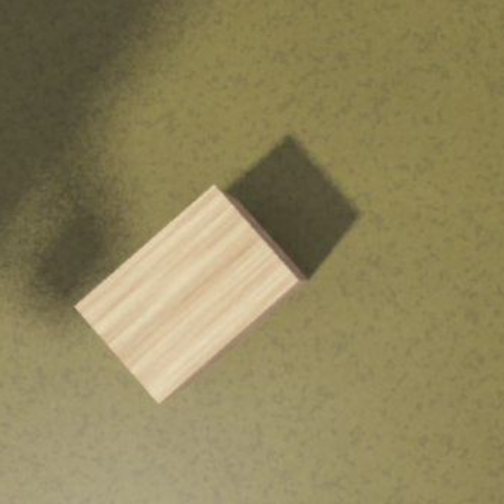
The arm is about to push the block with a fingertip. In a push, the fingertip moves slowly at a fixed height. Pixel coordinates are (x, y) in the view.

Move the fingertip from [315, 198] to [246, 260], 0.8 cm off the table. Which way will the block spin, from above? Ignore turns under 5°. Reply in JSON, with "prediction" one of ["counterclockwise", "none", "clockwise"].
{"prediction": "none"}
